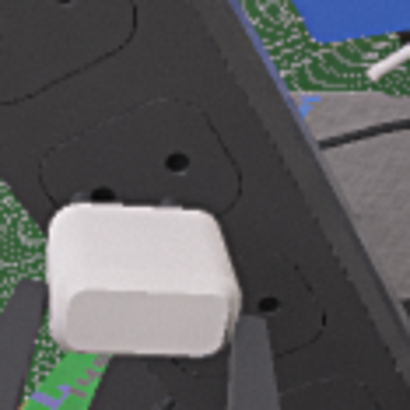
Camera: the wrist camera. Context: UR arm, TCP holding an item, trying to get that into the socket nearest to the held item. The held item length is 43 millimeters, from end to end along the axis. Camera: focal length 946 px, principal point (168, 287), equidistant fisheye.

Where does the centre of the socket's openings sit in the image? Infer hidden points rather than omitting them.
(140, 180)

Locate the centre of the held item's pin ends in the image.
(125, 202)

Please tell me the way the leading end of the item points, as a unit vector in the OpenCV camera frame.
[-0.12, -0.56, 0.82]

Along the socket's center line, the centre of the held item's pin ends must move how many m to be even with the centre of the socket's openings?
0.0090 m

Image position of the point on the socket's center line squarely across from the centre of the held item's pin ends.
(137, 204)

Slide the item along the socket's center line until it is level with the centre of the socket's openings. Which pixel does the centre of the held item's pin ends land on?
(129, 179)

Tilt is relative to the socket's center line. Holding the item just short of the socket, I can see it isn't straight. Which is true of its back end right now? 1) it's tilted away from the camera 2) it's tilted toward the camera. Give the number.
2

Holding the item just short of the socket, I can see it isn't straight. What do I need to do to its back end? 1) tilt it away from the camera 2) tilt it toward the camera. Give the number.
1

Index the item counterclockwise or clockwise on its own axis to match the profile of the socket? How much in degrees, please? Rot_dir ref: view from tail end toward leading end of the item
37.7° counterclockwise

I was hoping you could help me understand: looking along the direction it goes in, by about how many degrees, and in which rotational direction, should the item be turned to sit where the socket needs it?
37.7° counterclockwise

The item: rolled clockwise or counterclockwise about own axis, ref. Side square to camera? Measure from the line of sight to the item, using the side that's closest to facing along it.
Clockwise

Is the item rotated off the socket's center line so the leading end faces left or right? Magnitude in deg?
9.2° left

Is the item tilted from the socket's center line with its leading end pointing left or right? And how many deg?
9.2° left
